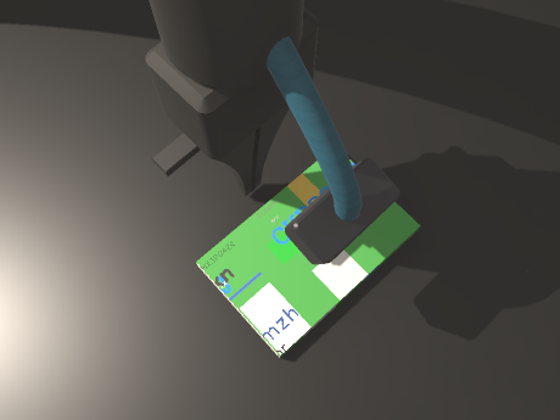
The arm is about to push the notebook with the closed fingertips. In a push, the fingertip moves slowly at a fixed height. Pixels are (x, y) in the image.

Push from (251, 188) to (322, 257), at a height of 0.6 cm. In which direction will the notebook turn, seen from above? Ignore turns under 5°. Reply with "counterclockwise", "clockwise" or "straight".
straight
